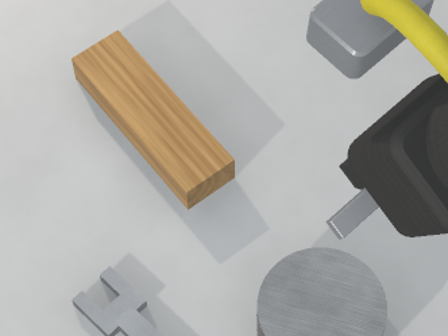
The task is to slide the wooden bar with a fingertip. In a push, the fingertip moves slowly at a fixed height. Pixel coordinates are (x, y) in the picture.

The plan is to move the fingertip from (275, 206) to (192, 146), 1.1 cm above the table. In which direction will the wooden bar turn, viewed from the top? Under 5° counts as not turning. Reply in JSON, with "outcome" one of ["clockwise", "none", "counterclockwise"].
{"outcome": "none"}
